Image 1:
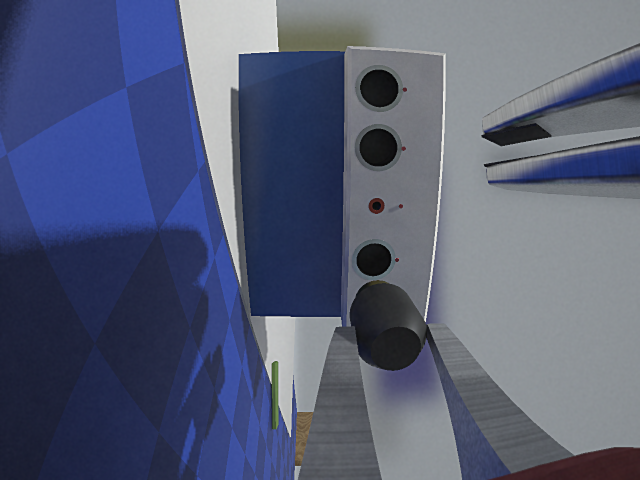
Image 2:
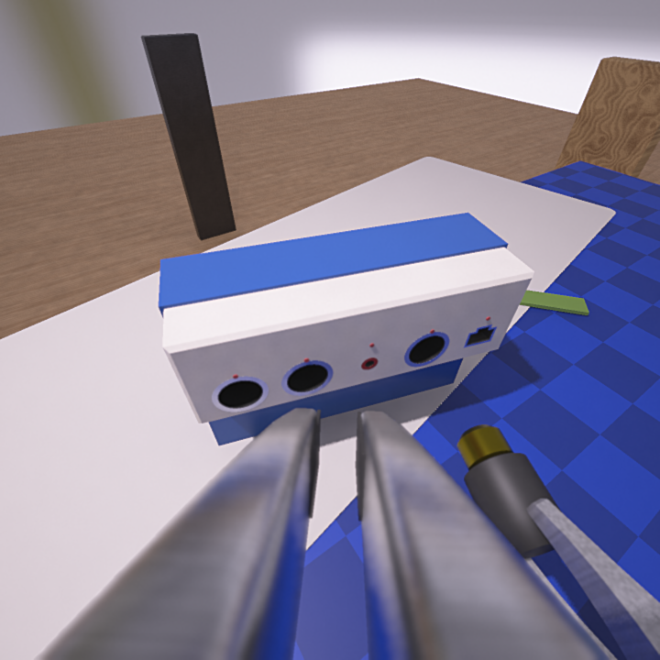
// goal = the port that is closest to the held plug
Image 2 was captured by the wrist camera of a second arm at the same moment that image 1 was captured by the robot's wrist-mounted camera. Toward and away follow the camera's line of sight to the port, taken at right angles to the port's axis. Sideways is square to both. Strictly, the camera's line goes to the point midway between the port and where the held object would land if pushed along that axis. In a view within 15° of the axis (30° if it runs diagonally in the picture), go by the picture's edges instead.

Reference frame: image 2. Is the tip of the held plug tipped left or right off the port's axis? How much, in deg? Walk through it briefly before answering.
Tip at (475, 433)
30 mm back along its center line: (521, 518)
If it were straight, that would be at (530, 516)
The difference has a component of 8.7 px left
At about 3.29 px/mm, that's 8.7 / 3.29 = 2.6 mm
Its rear end leans asin(2.6 / 30) = 5° that way, so its tip points right
Final answer: right, 5 deg

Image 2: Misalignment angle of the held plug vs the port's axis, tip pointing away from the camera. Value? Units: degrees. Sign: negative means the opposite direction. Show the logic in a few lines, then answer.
If it were straight, the held plug would be seen about 70° from end-on
It's seen about 67° from end-on
Its rear end leans 70 - 67 = 3° toward the camera, so its tip points away from the camera
Final answer: +3

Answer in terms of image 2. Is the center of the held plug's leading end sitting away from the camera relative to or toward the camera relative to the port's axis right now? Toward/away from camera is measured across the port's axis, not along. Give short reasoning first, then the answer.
Image 2: tip at (475, 433), port at (426, 350)
Image 1: tip at (375, 298), port at (373, 260)
Let g be the gap along the axis, d the offset away from image 2's camera, and s the offset to the right in image 2
s ≈ -2.5 mm
In image 2 it looks 34.9 mm out along the axis: 0.84 g + 0.55 d + 0.01 s = 34.9
In image 1 it looks -4.7 mm across the axis (right is positive): -0.99 d + 0.15 s = -4.7
Solving: g = 38.7 mm, d = 4.4 mm
Final answer: away
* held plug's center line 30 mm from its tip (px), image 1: (390, 334)
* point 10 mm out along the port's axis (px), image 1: (377, 268)
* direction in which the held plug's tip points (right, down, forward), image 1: [-0.01, -0.22, 0.98]
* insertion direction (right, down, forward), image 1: [0.00, -0.32, 0.95]
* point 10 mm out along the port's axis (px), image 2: (438, 367)
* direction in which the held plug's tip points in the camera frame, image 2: [-0.19, -0.68, 0.71]
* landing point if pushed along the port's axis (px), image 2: (425, 357)
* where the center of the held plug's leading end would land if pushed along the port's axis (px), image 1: (363, 260)
